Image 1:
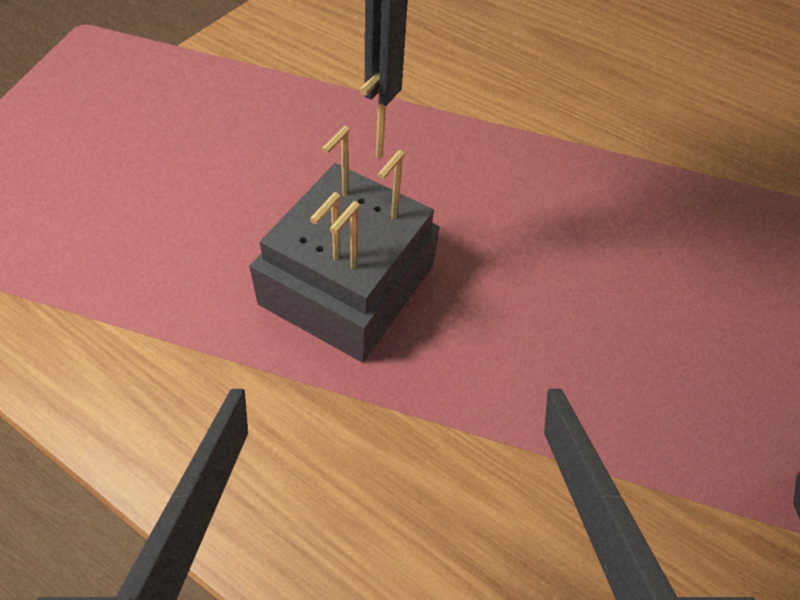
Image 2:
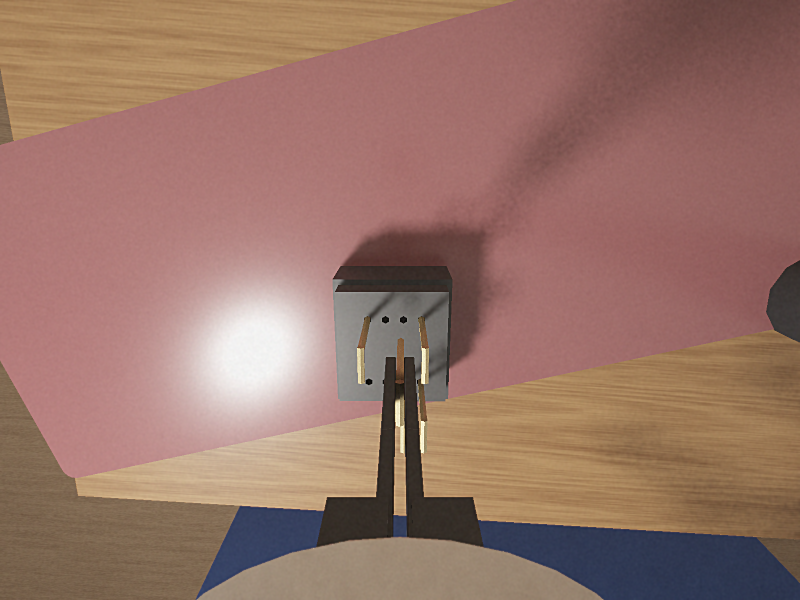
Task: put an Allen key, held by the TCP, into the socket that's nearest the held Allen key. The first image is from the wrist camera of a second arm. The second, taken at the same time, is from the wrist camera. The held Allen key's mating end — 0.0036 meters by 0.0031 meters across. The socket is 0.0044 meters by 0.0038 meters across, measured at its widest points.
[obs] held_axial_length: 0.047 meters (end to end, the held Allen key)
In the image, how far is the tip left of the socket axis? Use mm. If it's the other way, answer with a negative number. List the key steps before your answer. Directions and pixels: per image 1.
Tip at (379,156), socket at (377,208)
Gap along the axis ≈ 33.8 mm
Pushed straight in, it lands at (377,205)
Its miss has a component of 0.8 px left
Scale that way ≈ 1.95 px/mm
Offset = 0.8 / 1.95 = 0.4 mm
So: +0.4

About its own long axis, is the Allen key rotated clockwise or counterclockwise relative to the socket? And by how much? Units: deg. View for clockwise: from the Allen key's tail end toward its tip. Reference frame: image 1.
Unclear from this view: probably between 29° clockwise and 9° counterclockwise. I'd look again from closer, or from another side.

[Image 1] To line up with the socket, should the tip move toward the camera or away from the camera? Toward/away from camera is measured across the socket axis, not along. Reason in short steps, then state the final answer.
Image 1: tip at (379,156), socket at (377,208)
Image 2: tip at (400,341), socket at (403,319)
Let g be the gap along the axis, d the offset away from image 1's camera, and s the offset to the right in image 1
s ≈ -0.4 mm
In image 1 it looks 24.4 mm out along the axis: 0.68 g + 0.74 d = 24.4
In image 2 it looks 10.0 mm out along the axis: 0.34 g - 0.82 d - 0.46 s = 10.0
Solving: g = 33.7 mm, d = 2.0 mm
So: Toward

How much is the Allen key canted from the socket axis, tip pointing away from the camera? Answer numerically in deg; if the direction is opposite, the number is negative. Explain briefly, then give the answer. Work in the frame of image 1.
If it were straight, the Allen key would be seen about 47° from end-on
It's seen about 48° from end-on
Its tail end leans 48 - 47 = 1° away from the camera, so its tip points toward the camera
So: -1
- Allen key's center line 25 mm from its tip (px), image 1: (381,113)
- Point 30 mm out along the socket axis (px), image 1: (379,165)
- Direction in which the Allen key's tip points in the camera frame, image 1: [-0.06, 0.58, 0.81]
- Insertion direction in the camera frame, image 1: [-0.05, 0.56, 0.83]
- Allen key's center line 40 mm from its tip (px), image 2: (400,379)
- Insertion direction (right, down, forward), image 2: [0.00, -0.30, 0.95]
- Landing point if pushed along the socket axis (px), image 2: (400,317)

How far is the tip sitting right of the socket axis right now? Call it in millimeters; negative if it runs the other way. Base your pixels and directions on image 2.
-1.4

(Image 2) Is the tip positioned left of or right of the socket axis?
Left
